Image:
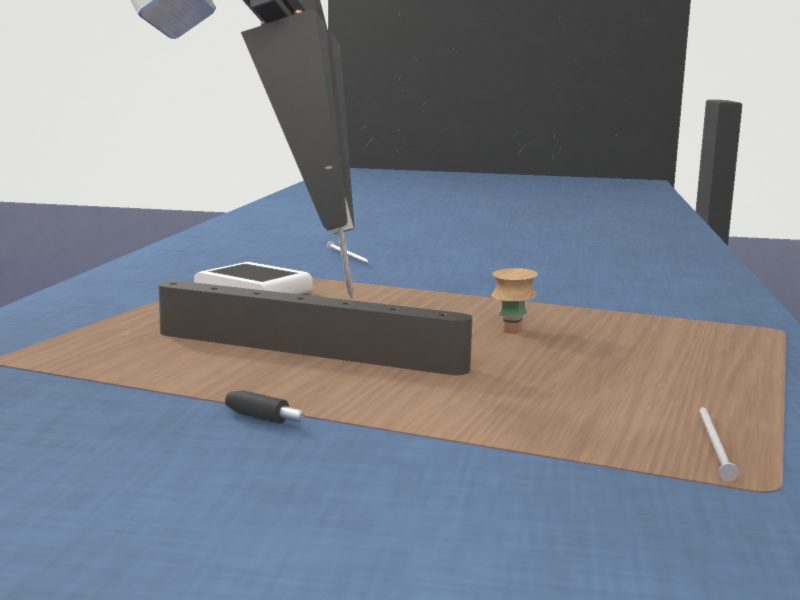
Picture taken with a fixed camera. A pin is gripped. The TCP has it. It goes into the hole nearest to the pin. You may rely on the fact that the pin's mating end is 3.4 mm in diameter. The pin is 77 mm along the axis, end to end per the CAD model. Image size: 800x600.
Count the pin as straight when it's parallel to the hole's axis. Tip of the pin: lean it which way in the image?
Left

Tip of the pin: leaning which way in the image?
Right

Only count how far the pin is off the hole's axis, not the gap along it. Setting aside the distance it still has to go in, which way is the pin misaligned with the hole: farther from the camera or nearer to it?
Farther

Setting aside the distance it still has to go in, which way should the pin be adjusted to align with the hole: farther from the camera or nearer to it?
Nearer

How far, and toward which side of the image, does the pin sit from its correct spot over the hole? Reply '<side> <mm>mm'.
right 3mm

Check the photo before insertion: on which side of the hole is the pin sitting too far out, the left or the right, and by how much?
The right, 3 mm

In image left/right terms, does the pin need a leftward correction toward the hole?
Yes

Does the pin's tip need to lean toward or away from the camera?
It needs to lean toward the camera.

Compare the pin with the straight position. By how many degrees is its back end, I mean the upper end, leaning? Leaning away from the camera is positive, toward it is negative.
-8°
